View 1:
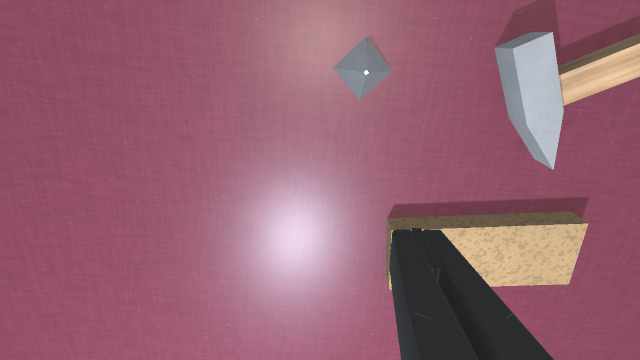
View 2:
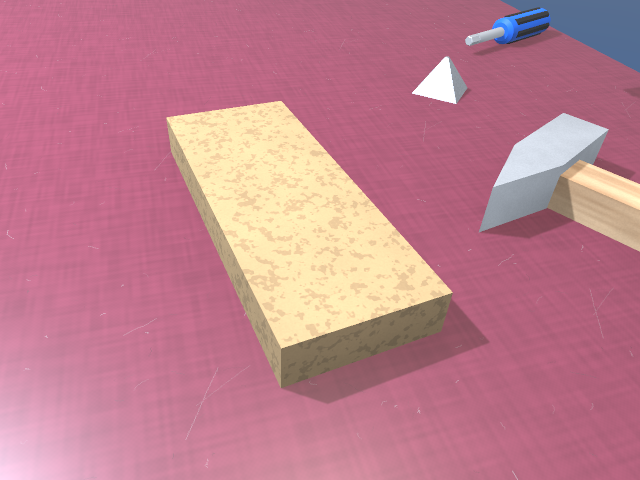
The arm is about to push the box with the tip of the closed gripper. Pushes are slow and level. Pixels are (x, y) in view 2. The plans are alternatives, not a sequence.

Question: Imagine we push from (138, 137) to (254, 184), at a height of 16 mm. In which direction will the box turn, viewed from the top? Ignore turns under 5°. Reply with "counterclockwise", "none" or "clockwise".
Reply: clockwise

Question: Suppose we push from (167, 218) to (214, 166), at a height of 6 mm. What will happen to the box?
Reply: It slides, and turns clockwise by about 15° (seen from above).

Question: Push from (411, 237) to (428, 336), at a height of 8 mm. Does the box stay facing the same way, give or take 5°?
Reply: No
